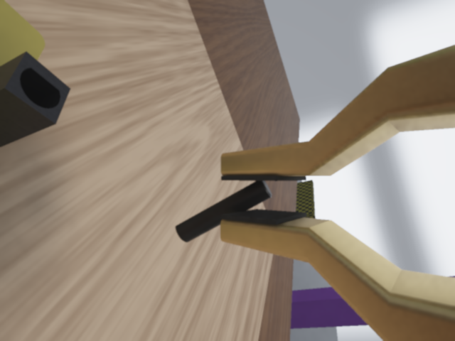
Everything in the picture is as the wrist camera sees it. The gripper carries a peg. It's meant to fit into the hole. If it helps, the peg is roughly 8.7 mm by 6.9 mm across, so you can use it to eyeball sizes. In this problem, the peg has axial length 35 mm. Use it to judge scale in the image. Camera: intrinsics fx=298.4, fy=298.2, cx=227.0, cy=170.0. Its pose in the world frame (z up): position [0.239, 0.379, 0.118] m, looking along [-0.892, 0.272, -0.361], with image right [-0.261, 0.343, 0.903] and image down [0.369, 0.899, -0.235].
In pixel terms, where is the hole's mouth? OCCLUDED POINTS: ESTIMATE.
(41, 88)
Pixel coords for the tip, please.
(181, 231)
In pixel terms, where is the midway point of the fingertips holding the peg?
(239, 195)
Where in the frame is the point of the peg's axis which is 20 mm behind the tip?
(228, 205)
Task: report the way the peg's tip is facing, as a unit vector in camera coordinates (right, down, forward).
[-0.85, 0.49, 0.19]
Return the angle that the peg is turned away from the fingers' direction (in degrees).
37
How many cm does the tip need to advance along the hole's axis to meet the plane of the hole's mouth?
0.23 cm
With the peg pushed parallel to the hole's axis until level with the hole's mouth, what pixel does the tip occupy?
(176, 232)
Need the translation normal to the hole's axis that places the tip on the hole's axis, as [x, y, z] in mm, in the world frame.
[24.1, -56.9, 0.0]
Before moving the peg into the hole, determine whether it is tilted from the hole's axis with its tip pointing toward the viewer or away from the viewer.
toward
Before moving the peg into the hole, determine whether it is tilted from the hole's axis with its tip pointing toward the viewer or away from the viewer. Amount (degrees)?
11 deg toward
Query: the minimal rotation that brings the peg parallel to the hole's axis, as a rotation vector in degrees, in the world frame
[-12, 14, 0]
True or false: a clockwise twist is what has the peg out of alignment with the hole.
False
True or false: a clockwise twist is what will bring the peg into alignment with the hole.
True
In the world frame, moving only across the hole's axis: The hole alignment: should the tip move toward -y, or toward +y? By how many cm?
5.69 cm -y
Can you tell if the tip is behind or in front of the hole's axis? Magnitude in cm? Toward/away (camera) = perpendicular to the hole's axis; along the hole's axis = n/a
3.52 cm behind
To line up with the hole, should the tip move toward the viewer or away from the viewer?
toward
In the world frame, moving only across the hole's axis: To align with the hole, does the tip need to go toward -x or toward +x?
+x
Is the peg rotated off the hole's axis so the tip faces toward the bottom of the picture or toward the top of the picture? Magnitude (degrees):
14 deg down
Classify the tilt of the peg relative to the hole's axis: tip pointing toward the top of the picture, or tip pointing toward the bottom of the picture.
down
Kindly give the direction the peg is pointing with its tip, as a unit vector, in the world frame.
[0.23, 0.20, -0.95]
